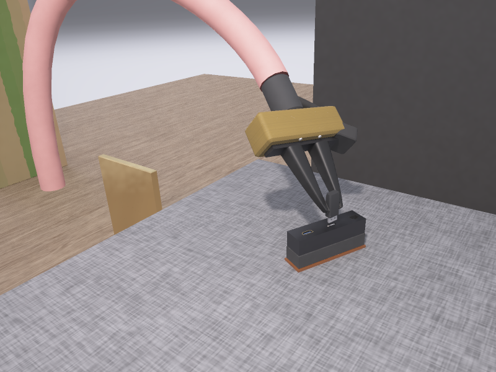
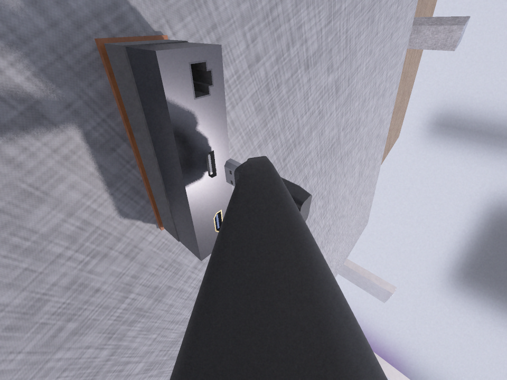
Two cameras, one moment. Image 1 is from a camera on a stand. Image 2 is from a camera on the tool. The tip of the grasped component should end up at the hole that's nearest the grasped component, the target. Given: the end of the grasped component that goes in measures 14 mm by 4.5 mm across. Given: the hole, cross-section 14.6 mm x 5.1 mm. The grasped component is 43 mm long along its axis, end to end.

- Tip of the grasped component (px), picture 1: [331, 220]
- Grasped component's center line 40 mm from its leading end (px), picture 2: [298, 209]
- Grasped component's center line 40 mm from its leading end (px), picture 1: [332, 194]
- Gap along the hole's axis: 8.2 mm

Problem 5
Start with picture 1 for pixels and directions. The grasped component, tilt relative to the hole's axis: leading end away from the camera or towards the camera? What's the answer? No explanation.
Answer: Away

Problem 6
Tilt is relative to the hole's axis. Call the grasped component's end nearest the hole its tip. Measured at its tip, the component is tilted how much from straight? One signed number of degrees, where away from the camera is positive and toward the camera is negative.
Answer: +3°
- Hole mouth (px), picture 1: [331, 224]
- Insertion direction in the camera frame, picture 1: [0.04, 0.91, 0.42]
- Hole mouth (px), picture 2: [211, 165]

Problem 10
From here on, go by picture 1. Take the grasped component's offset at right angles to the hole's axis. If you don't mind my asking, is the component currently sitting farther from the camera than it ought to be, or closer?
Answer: closer

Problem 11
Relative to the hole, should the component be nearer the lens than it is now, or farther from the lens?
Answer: Farther

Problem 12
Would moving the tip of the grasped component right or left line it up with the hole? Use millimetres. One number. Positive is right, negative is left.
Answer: -0.6
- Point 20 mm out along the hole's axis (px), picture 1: [331, 211]
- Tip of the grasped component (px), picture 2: [228, 171]
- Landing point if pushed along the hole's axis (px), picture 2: [217, 166]
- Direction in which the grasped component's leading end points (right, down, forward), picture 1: [0.07, 0.88, 0.47]
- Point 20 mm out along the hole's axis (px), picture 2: [239, 180]
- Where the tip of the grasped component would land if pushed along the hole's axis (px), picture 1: [331, 226]

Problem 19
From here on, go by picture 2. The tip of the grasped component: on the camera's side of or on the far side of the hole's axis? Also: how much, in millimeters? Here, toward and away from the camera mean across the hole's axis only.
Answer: Far side, 4.1 mm

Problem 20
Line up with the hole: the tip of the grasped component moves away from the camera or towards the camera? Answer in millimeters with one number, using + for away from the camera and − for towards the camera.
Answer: -4.1
